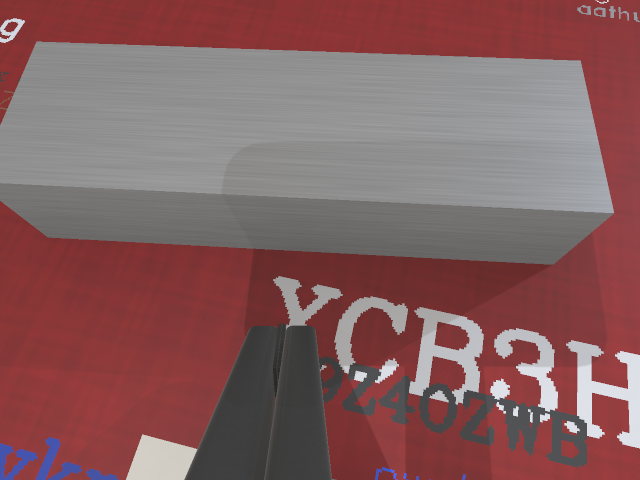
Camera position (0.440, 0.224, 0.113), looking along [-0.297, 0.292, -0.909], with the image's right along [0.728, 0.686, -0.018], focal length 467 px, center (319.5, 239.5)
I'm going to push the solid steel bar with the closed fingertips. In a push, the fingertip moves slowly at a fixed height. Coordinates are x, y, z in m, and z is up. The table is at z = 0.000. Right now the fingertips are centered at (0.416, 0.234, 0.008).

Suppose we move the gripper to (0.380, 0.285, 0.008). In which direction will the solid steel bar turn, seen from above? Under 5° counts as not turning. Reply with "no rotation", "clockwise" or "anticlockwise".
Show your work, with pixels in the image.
The push goes from (283, 337) to (322, 117).
In the image, it goes mostly up.
The center of mass is at (298, 154). Projected to the push's height, it's at (299, 168).
The push's line passes right of the center of mass.
Pushing up, right of the center of mass, turns it counterclockwise.
Answer: anticlockwise
